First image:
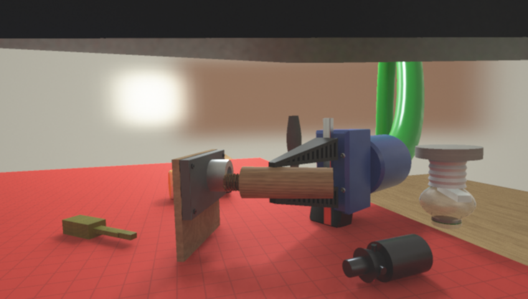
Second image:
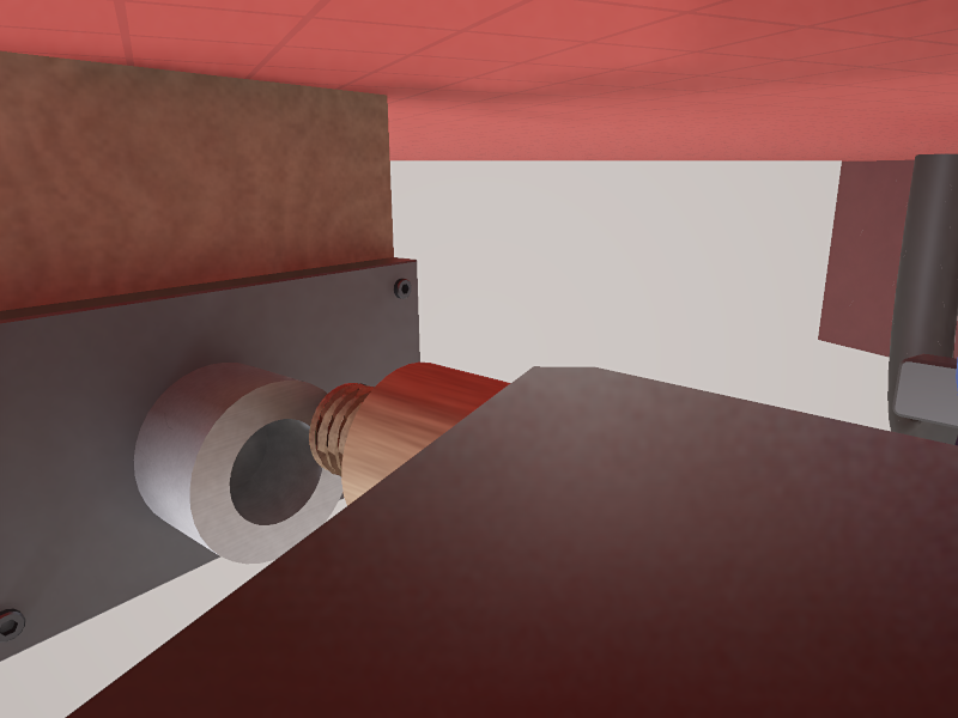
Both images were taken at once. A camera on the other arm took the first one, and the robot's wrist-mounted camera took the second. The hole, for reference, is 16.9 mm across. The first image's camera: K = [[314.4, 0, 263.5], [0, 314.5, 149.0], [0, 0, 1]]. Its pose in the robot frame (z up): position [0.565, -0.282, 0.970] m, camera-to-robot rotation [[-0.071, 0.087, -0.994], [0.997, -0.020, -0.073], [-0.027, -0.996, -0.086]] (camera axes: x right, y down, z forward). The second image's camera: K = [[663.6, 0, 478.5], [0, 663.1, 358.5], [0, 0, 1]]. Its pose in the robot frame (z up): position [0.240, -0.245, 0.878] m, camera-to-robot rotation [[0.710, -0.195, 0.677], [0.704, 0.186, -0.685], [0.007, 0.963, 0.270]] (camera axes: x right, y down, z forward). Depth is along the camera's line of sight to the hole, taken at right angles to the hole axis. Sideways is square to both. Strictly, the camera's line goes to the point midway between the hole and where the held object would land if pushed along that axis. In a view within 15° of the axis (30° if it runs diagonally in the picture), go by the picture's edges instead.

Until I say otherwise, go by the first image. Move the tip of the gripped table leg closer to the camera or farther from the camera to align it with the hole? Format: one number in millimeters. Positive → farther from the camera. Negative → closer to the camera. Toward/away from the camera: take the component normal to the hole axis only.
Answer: +12.4
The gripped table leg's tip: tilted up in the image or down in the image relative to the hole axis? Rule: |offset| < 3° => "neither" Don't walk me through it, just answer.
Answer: neither
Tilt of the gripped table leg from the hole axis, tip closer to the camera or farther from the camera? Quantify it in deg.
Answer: 0.0°
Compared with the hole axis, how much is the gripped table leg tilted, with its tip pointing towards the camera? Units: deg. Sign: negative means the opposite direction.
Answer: 0.0
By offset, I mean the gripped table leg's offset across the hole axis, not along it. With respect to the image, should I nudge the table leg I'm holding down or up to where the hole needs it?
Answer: up
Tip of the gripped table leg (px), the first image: (225,182)
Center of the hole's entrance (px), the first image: (229,175)
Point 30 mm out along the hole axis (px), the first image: (261,175)
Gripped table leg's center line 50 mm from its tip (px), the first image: (282,182)
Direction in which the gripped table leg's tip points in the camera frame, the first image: [-0.98, 0.01, 0.18]
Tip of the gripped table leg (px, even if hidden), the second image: (345,426)
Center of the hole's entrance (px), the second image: (279,472)
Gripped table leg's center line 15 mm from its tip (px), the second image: (408,448)
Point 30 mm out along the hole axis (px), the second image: (419,534)
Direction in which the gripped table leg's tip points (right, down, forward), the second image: [-0.78, -0.16, 0.61]
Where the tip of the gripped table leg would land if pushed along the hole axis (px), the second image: (344,426)
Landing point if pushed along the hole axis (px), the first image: (225,182)
